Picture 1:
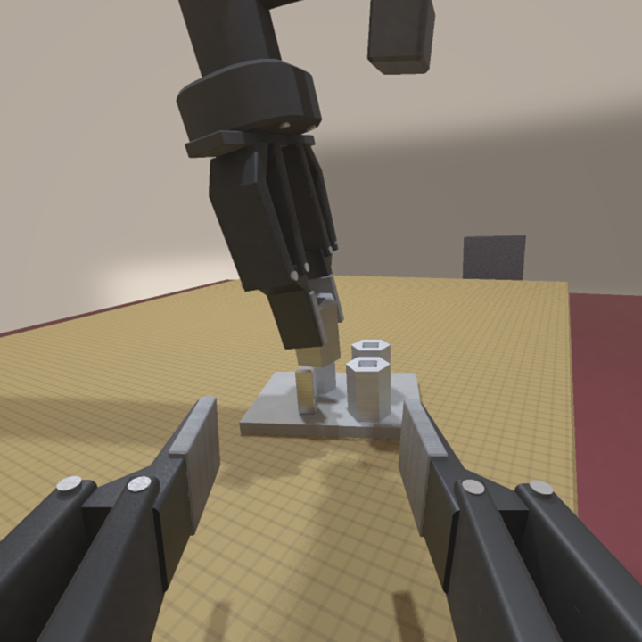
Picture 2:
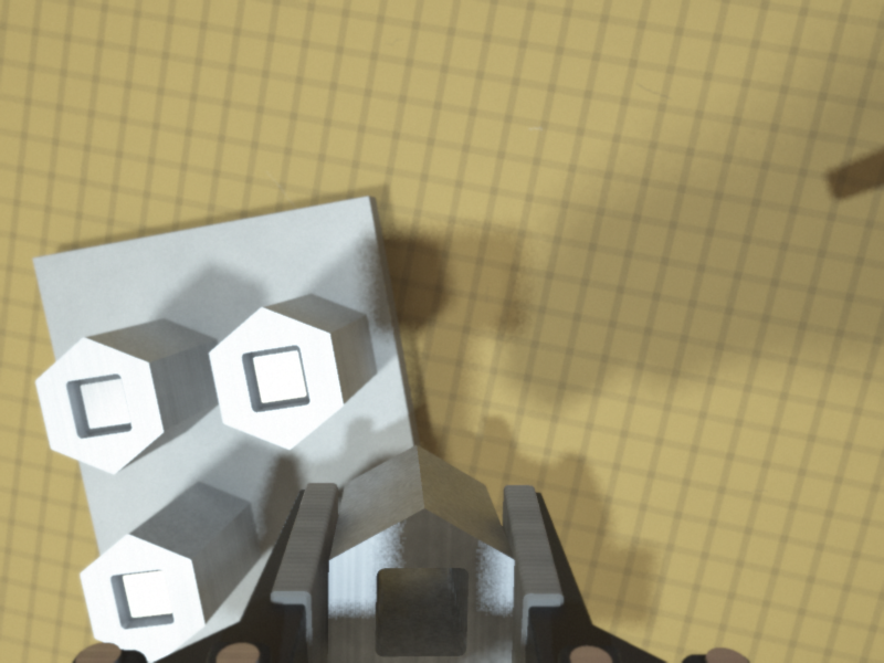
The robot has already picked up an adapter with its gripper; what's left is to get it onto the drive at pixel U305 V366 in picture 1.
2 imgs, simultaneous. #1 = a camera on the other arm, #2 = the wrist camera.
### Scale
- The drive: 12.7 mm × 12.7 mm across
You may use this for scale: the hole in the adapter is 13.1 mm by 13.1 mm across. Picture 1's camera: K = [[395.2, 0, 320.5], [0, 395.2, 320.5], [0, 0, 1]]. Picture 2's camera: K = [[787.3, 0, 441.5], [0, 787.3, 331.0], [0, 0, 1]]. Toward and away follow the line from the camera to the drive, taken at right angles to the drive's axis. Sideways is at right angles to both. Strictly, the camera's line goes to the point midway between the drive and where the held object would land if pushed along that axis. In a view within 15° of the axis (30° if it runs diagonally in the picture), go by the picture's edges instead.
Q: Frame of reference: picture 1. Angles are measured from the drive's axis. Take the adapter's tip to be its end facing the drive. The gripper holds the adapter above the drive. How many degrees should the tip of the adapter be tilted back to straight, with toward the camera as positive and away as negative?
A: +10°

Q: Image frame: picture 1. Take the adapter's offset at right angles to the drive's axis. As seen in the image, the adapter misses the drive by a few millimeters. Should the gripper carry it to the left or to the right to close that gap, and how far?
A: To the left, 8.9 mm

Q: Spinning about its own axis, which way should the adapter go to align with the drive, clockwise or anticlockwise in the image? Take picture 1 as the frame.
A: It should go anticlockwise.

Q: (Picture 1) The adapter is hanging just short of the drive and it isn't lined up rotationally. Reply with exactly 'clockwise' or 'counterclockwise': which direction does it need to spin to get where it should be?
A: counterclockwise

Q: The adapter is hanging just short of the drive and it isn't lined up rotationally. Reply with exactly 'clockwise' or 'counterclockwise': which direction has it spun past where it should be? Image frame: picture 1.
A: clockwise

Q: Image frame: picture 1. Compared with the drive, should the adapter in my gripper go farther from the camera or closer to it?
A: It should go farther from the camera.

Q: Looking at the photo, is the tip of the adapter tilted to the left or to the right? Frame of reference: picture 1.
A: To the right.

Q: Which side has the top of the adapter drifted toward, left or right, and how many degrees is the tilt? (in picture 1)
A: Left, 2°

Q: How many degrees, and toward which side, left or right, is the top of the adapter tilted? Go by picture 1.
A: 2 degrees, left
